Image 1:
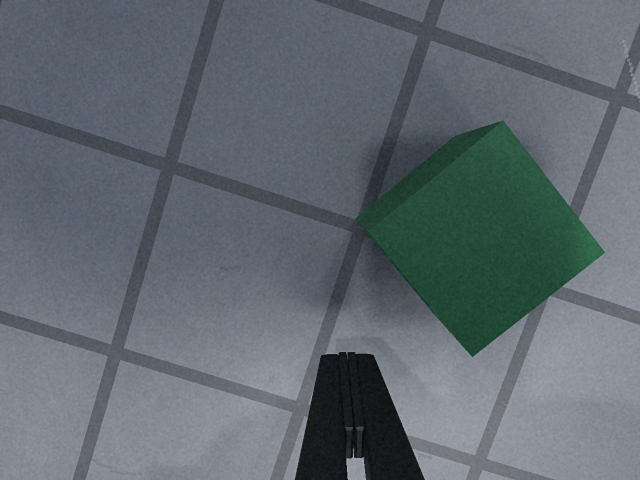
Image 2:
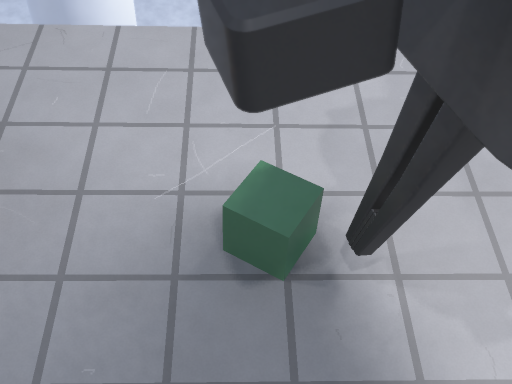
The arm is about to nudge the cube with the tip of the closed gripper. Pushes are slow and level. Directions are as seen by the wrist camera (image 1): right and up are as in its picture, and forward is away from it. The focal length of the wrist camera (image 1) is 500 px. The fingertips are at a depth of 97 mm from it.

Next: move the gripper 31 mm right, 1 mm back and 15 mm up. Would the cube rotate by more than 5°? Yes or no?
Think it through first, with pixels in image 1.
The push goes from (346, 365) to (511, 290).
In image 1, it goes mostly right.
The center of mass is at (462, 233).
The push's line passes below the center of mass.
Pushing right, below the center of mass, turns it counterclockwise.
Answer: Yes
